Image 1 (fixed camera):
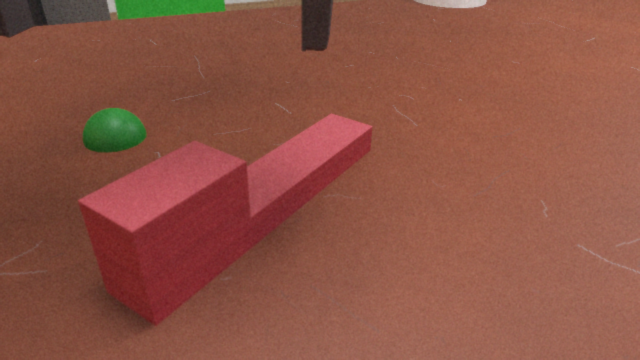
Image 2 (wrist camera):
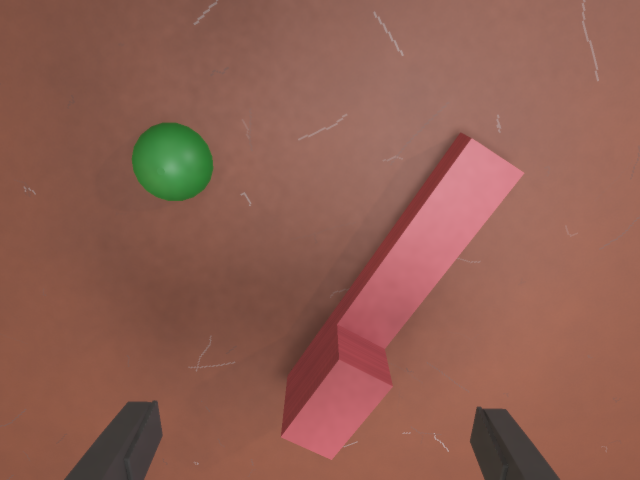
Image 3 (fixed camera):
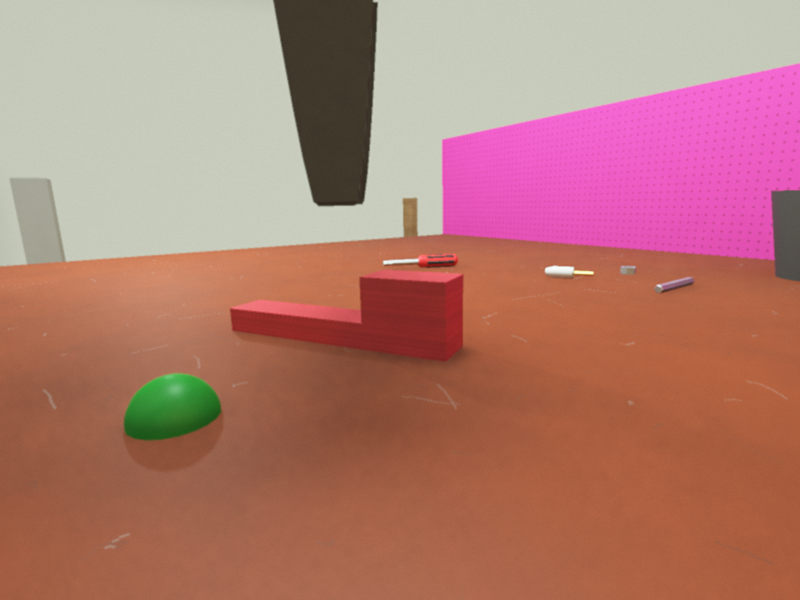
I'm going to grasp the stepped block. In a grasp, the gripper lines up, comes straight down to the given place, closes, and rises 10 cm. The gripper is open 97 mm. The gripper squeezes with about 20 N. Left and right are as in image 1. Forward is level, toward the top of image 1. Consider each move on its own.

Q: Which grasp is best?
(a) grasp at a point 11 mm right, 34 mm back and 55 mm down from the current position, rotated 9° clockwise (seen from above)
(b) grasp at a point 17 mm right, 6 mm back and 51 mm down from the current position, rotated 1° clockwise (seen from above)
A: (a)

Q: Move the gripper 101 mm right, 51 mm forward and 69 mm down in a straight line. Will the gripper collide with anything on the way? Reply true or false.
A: true

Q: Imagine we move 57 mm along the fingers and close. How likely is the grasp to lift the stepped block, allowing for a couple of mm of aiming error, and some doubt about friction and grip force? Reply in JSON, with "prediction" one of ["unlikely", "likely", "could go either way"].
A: {"prediction": "unlikely"}

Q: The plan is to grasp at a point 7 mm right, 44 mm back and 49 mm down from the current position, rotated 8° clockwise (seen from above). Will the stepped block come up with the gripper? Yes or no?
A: Yes

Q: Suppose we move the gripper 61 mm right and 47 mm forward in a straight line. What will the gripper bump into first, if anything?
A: Nothing

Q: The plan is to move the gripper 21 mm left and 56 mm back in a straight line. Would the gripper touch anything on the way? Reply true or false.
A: false
